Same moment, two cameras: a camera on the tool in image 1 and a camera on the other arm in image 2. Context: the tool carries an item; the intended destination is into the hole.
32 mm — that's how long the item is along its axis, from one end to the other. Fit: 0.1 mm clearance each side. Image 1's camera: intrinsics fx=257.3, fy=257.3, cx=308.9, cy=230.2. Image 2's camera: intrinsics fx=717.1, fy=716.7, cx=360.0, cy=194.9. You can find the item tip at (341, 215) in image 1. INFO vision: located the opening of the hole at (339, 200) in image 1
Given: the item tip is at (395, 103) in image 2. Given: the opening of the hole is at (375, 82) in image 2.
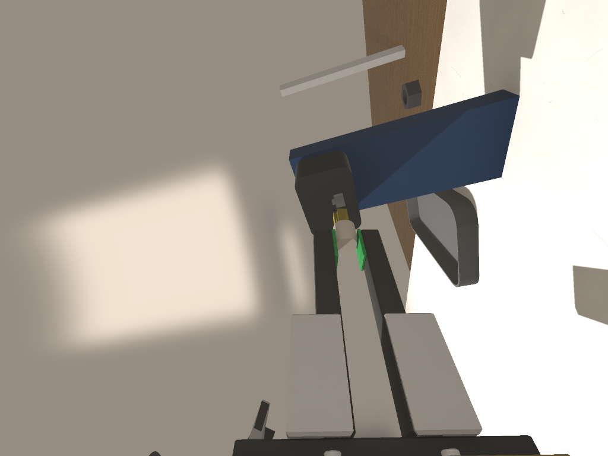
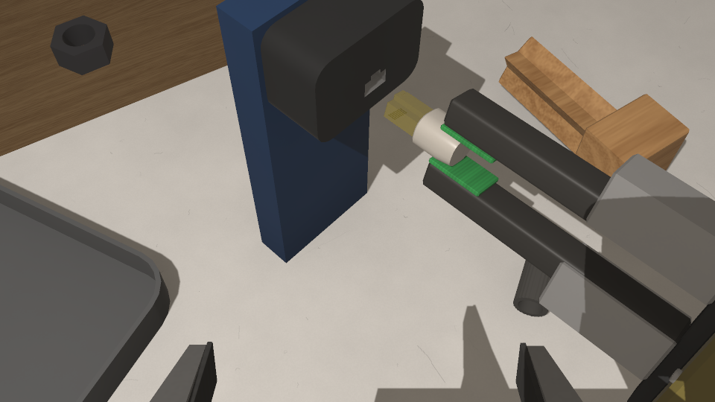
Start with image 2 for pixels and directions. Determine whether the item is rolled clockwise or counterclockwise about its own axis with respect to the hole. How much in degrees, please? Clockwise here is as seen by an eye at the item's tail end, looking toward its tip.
Clockwise, 16°
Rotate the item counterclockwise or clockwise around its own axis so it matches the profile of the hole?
Counterclockwise
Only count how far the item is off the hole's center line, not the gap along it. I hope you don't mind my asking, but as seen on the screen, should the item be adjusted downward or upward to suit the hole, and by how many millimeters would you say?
Upward, 2.2 mm
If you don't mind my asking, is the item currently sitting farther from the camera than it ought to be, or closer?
closer
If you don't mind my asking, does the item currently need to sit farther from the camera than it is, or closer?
farther
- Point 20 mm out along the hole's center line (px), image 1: (342, 217)
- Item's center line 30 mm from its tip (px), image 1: (346, 244)
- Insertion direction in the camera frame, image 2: [-0.73, -0.57, 0.38]
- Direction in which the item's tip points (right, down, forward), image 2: [-0.73, -0.57, 0.38]
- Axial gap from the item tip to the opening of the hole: 13.1 mm
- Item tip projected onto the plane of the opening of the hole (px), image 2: (369, 86)
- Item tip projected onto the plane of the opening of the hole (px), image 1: (339, 204)
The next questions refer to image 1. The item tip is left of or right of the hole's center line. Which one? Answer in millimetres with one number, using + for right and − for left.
-0.6
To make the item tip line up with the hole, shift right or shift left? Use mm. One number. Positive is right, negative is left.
0.6
